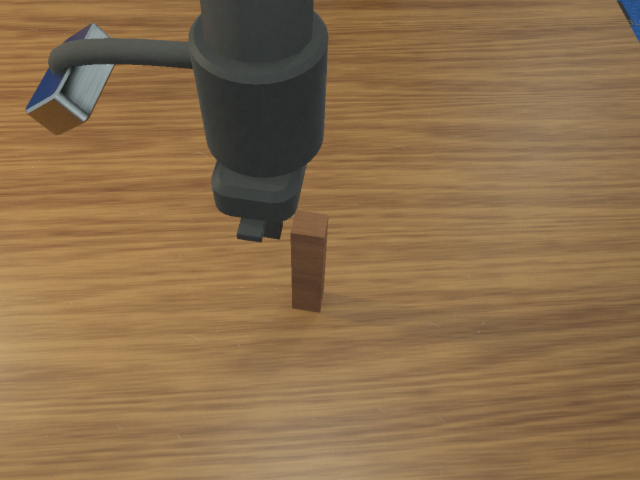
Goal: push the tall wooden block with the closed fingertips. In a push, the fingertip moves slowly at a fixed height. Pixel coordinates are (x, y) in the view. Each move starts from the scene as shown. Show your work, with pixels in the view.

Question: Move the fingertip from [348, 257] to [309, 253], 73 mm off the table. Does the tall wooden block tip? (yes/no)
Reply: Center of mass: [308, 265]
The push is 73 mm up, and the edge of the base is 12 mm past the center of mass.
Tipping takes table friction over about 0.2, and most tables have more.
Answer: yes

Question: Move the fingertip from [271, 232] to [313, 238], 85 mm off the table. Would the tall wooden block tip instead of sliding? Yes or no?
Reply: Center of mass: [308, 265]
The push is 85 mm up, and the edge of the base is 13 mm past the center of mass.
Tipping takes table friction over about 0.2, and most tables have more.
Answer: Yes
